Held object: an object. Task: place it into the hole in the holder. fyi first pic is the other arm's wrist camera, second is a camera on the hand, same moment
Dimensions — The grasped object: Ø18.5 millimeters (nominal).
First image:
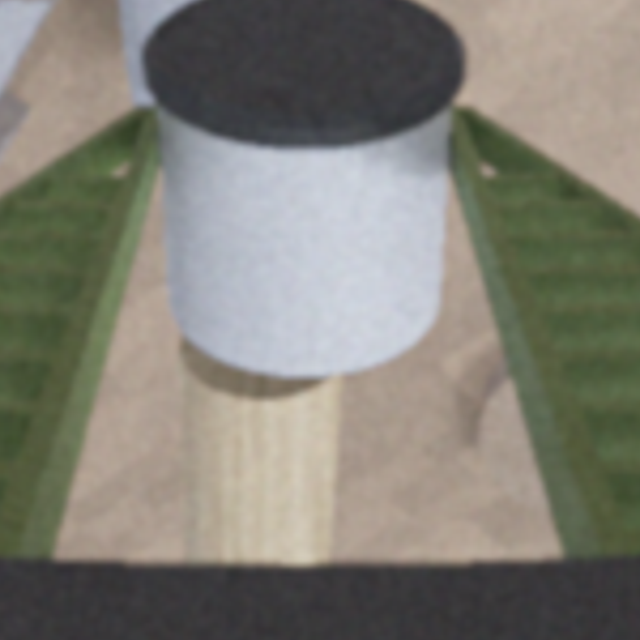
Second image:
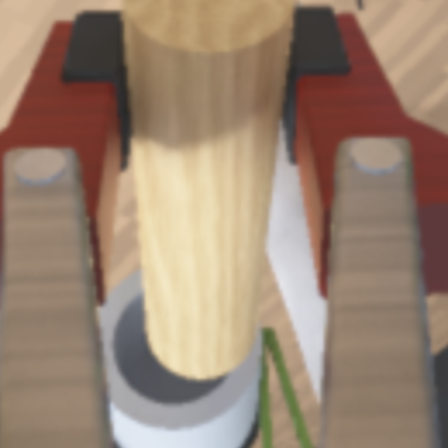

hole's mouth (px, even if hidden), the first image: (303, 291)
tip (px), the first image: (261, 345)
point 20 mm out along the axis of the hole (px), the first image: (302, 428)
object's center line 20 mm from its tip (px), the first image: (258, 470)
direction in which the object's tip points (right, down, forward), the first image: [0.03, -0.87, -0.49]
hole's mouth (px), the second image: (175, 339)
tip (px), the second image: (202, 323)
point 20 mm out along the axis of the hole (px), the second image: (170, 289)
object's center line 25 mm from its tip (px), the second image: (203, 245)
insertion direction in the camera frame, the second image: [0.00, 0.66, 0.75]
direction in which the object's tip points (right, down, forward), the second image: [-0.03, 0.70, 0.71]
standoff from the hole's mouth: 7.3 mm
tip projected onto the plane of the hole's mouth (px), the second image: (202, 341)
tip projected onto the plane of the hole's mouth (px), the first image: (260, 293)
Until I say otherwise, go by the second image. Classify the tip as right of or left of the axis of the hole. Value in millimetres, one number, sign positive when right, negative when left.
4.7
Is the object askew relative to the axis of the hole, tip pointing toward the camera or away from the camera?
toward
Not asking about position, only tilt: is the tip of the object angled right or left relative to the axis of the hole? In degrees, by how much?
2° left
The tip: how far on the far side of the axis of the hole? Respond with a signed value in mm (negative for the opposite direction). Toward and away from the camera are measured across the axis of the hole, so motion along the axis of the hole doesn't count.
-0.7
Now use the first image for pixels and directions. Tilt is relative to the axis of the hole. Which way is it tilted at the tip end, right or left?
right
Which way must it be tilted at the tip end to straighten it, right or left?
left
